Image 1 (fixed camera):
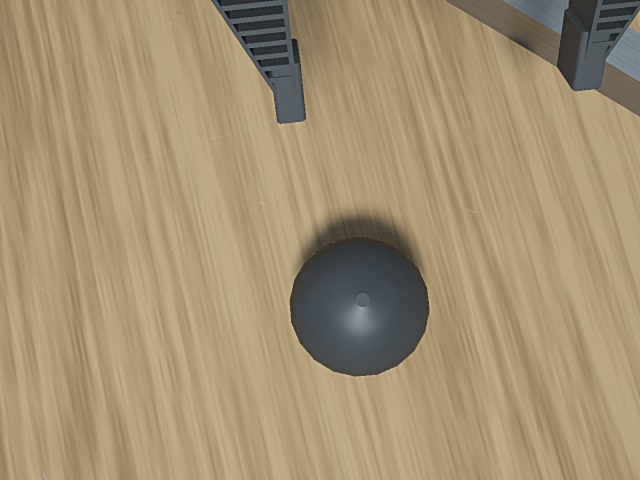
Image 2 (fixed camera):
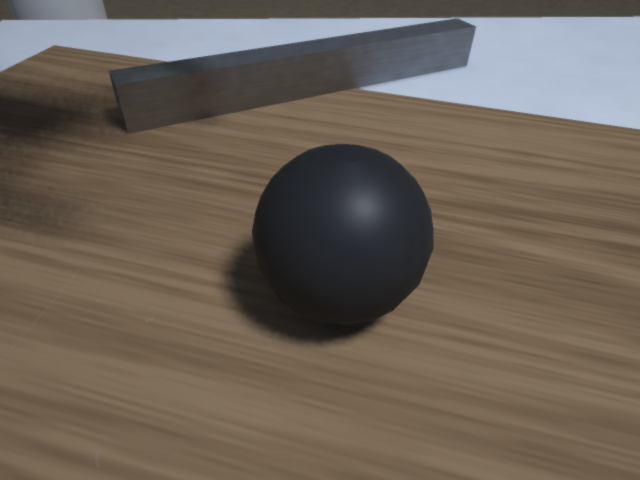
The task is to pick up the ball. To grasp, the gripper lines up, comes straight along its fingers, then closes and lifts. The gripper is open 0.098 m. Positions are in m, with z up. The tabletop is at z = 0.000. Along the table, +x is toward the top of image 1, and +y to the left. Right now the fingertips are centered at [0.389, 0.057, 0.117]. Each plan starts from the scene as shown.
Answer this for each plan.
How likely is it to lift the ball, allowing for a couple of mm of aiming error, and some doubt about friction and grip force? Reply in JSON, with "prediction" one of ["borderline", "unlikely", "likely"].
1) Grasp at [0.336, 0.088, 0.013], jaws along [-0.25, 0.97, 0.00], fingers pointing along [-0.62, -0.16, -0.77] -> {"prediction": "borderline"}
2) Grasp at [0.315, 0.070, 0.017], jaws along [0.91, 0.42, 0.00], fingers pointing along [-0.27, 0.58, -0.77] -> {"prediction": "likely"}
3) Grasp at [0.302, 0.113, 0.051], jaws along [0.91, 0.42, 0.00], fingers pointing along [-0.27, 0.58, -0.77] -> {"prediction": "unlikely"}
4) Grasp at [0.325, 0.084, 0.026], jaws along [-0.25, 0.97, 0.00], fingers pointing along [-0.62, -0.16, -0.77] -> {"prediction": "likely"}
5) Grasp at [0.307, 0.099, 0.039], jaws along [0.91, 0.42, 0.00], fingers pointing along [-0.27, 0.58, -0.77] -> {"prediction": "likely"}
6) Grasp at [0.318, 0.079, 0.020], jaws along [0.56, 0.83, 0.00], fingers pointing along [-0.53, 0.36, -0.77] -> {"prediction": "likely"}
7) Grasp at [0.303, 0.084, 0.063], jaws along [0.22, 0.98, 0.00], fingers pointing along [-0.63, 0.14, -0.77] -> {"prediction": "unlikely"}
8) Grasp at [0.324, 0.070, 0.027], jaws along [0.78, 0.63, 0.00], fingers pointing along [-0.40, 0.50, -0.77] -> {"prediction": "likely"}
